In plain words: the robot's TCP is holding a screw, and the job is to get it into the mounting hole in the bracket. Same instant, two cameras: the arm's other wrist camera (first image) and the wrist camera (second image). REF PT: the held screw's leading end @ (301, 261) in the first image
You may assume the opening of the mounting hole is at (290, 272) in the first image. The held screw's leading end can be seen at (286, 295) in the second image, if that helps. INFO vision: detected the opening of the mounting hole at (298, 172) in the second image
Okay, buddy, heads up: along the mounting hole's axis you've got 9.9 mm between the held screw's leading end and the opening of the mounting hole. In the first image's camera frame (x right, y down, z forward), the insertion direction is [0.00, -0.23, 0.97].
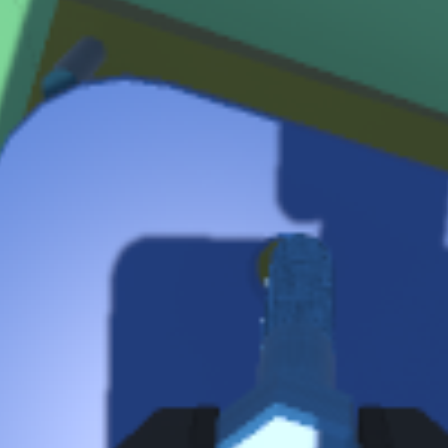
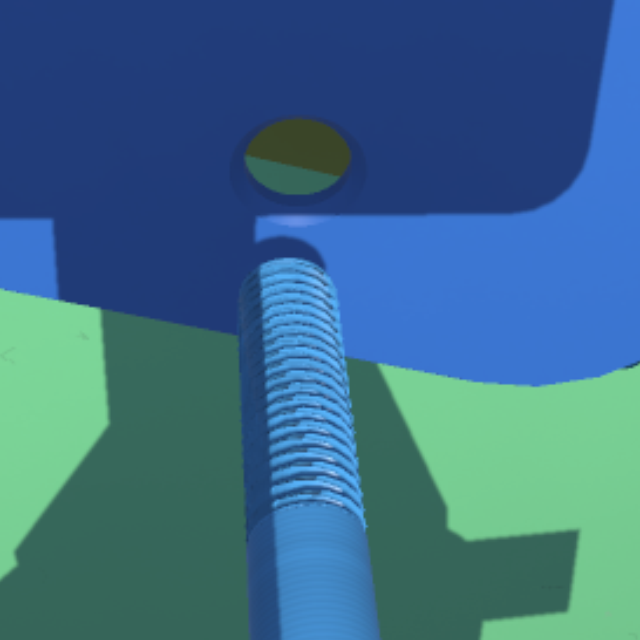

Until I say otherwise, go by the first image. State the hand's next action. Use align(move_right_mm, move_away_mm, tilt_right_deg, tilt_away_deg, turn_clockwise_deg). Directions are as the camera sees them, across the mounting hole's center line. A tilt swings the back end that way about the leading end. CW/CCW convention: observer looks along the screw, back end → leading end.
align(-1.6, 4.8, 3, -3, 0)

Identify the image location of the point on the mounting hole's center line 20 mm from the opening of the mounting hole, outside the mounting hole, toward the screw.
(292, 327)

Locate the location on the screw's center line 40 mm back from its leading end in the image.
(293, 416)

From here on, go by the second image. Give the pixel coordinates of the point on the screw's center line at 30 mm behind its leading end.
(311, 593)

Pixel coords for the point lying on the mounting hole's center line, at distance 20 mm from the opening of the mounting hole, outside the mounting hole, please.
(302, 335)

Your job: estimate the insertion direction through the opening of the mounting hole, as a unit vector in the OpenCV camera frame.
[-0.06, -0.58, 0.81]

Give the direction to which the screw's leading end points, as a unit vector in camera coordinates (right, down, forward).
[-0.11, -0.54, 0.84]

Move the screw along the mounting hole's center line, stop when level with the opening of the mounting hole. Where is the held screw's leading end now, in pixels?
(285, 219)

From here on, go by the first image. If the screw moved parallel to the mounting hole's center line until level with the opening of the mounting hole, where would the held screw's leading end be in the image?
(299, 237)
